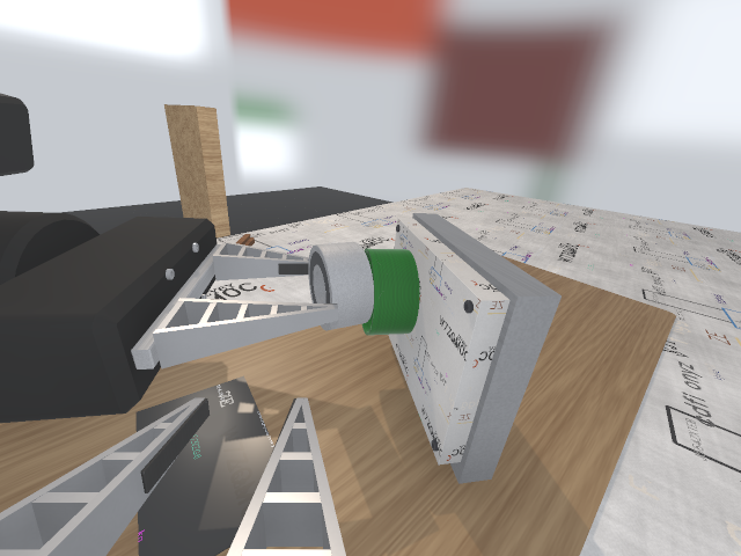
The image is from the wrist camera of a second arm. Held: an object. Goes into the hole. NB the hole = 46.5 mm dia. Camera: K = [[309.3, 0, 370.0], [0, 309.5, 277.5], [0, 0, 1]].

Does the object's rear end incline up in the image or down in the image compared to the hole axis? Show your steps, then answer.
Leading end at (356, 282)
20 mm back along its center line: (322, 287)
If it were straight, that would be at (320, 283)
The difference has a component of 4.6 px down in the image
At about 1.83 px/mm, that's 4.6 / 1.83 = 2.5 mm
Its rear end leans asin(2.5 / 20) = 7° that way, so its leading end points up in the image
Answer: down

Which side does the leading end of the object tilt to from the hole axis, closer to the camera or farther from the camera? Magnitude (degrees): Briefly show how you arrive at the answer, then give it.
If it were straight, the object would be seen about 81° from end-on
It's seen about 69° from end-on
Its rear end leans 81 - 69 = 12° closer to the camera, so its leading end points farther from the camera
Answer: farther, 12°

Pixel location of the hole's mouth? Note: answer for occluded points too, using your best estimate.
(365, 291)

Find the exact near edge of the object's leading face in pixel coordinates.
(373, 280)

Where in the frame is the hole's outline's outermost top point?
(365, 252)

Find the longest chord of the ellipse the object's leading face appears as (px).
82 px

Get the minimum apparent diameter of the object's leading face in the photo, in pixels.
29 px

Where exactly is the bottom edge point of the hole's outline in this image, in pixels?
(365, 331)

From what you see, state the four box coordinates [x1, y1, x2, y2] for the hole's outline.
[359, 251, 373, 332]

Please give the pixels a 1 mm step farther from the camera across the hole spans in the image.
0.3

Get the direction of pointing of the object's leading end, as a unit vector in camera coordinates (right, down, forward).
[0.91, -0.12, 0.40]

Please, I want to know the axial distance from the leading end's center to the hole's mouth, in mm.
5.9 mm

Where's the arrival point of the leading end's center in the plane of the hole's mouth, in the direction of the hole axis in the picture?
(366, 282)

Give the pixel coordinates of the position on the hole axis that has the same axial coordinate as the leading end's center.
(355, 291)
